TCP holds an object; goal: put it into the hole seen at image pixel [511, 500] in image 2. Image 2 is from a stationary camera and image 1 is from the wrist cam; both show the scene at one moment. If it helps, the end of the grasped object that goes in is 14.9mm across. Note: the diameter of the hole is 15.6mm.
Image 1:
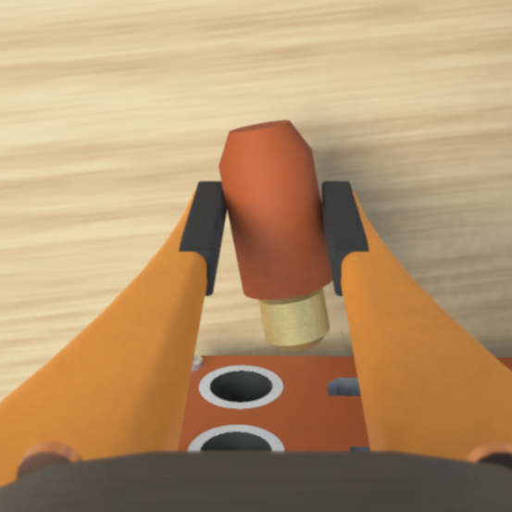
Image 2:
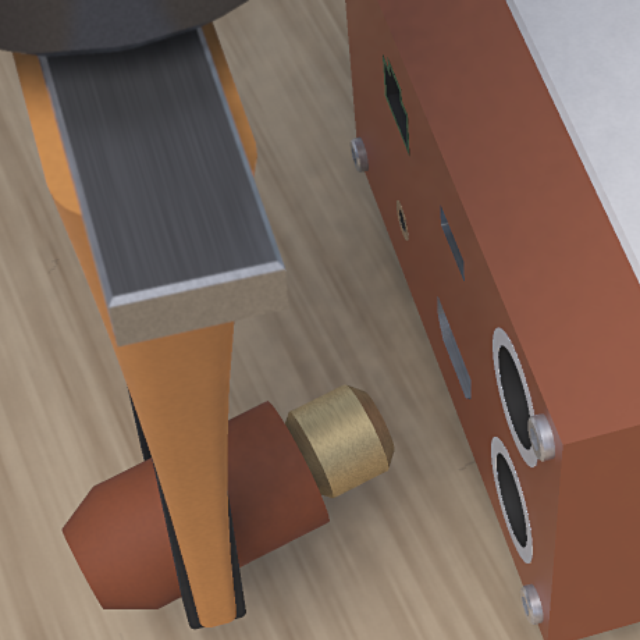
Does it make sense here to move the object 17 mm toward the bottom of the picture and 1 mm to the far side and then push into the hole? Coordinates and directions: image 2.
No. Swing the object's tail end 12° toward the top of the picture, pivoting on its tip. Then make that move, and slide it straight in.
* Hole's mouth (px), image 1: [241, 386]
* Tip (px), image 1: [299, 341]
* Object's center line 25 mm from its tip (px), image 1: [279, 236]
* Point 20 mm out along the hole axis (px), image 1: [240, 311]
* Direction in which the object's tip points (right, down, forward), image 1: [0.18, 0.97, 0.16]
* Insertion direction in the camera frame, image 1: [-0.01, 0.97, 0.26]
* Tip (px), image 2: [378, 421]
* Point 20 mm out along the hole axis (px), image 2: [389, 533]
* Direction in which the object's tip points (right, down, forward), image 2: [0.87, -0.45, 0.18]
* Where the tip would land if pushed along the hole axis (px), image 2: [485, 393]
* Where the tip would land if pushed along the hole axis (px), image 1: [298, 409]

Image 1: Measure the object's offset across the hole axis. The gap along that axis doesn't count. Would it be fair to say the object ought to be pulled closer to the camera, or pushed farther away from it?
pushed

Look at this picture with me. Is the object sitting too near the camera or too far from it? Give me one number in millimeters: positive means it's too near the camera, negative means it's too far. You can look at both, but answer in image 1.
+10 mm

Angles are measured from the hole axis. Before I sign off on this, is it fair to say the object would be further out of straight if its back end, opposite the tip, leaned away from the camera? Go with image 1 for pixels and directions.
Yes

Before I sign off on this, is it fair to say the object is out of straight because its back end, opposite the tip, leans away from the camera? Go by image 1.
Yes
